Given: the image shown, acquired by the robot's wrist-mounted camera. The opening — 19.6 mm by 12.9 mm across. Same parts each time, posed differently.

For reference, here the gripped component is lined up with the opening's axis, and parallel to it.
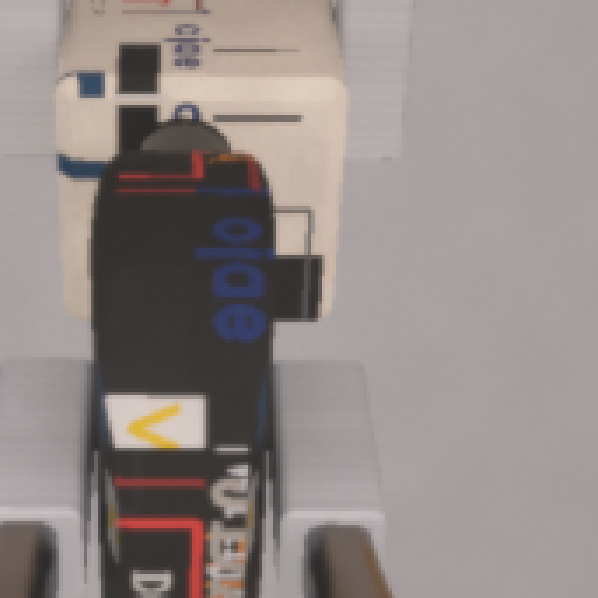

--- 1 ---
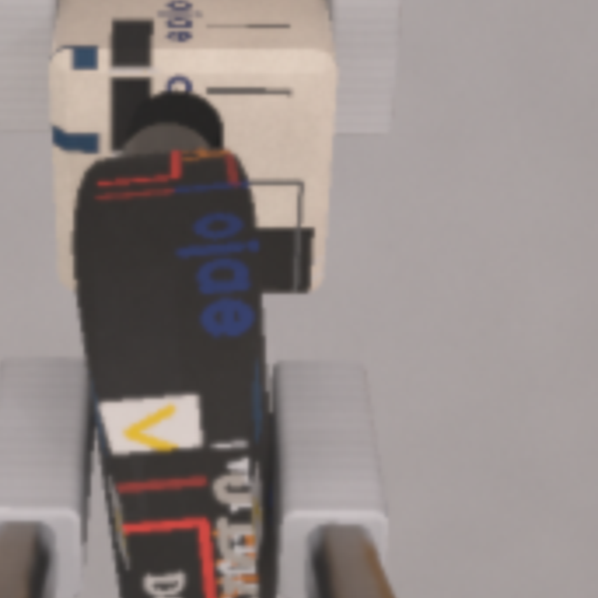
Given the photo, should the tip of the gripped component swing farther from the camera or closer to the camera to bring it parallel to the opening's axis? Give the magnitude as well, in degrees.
0 deg
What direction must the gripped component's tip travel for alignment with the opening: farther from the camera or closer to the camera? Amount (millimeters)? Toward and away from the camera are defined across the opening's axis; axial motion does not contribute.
1.5 mm closer
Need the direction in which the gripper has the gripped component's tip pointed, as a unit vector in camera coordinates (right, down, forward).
[-0.03, -0.58, 0.82]

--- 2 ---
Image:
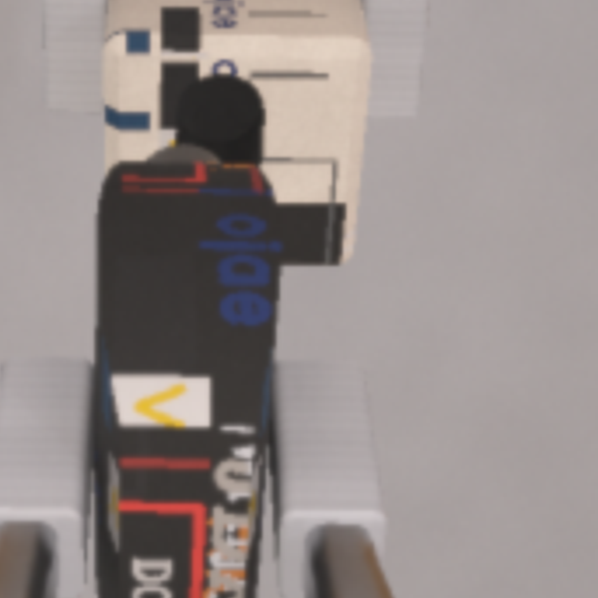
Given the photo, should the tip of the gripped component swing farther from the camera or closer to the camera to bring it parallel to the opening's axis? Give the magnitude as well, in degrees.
4 deg closer
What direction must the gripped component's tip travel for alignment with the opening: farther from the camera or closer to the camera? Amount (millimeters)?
0.7 mm farther
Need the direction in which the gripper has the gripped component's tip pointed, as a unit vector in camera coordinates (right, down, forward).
[0.00, -0.52, 0.86]

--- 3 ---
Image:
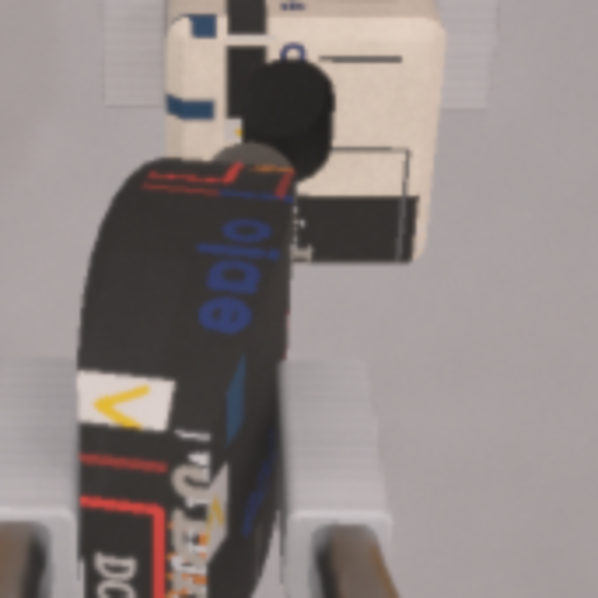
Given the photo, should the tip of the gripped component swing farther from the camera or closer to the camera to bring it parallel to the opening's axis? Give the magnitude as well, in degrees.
2 deg closer
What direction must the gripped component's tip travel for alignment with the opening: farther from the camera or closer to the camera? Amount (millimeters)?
4.4 mm closer
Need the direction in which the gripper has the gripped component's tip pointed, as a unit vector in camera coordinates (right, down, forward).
[0.19, -0.52, 0.83]

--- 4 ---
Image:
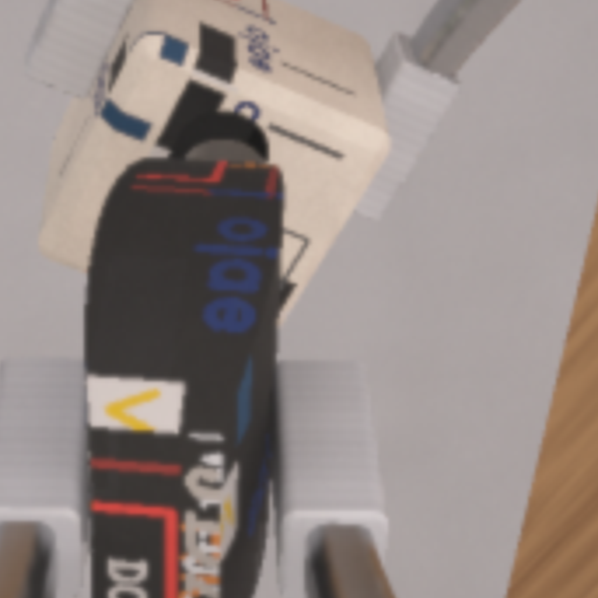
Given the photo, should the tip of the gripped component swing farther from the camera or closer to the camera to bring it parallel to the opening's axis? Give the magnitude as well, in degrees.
3 deg closer
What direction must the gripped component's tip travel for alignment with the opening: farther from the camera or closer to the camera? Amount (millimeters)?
1.1 mm closer
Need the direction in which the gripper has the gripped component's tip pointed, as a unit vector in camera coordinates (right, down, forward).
[0.12, -0.53, 0.84]

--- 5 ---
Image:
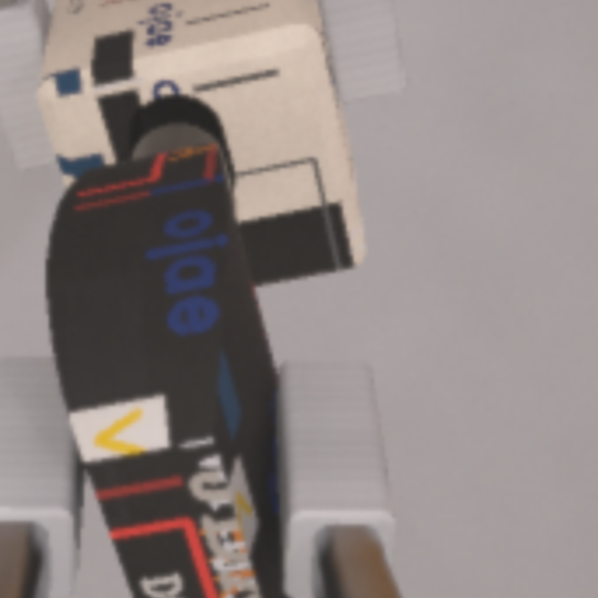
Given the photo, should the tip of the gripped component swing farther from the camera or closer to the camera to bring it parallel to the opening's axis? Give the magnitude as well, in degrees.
0 deg
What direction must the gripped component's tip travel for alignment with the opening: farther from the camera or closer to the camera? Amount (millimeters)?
2.2 mm closer
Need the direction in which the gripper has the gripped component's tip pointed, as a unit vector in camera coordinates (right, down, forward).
[0.01, -0.58, 0.82]
